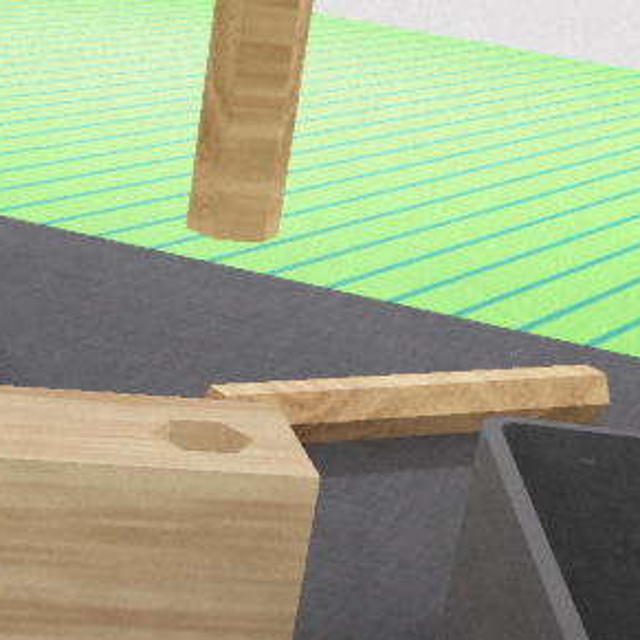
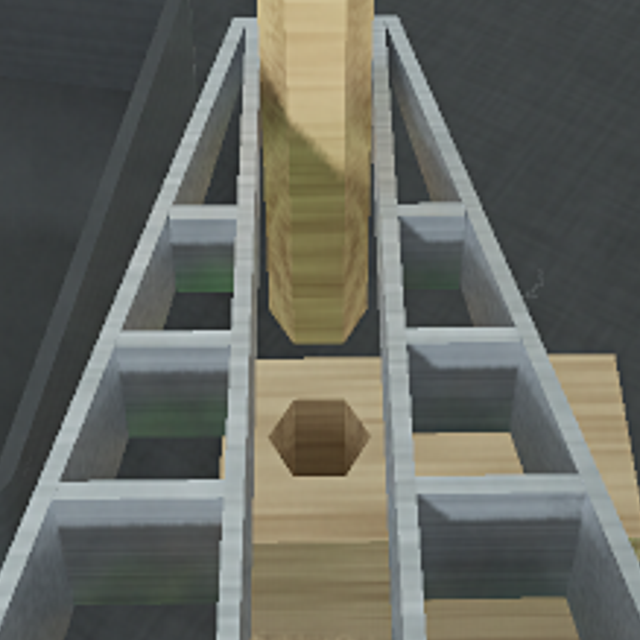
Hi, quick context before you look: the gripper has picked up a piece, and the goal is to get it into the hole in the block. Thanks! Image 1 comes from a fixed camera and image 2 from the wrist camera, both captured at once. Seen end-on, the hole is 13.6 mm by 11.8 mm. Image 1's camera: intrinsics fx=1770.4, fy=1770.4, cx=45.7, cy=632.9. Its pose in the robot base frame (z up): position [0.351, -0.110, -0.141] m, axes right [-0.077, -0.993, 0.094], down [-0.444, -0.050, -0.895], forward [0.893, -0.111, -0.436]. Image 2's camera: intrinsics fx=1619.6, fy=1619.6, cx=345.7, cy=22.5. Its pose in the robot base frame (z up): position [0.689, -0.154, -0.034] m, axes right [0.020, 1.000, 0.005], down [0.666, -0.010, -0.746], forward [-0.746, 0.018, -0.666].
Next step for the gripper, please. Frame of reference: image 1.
It's lined up and straight, so slide it straight in.
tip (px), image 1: (232, 231)
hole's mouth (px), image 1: (203, 436)
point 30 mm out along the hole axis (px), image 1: (235, 204)
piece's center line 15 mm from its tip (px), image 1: (249, 106)
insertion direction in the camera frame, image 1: [-0.09, 0.89, 0.44]
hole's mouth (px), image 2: (319, 436)
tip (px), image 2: (318, 309)
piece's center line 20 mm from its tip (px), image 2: (317, 197)
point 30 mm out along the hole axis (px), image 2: (317, 291)
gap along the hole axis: 26.7 mm
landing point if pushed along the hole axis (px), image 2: (319, 436)
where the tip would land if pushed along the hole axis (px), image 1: (203, 436)
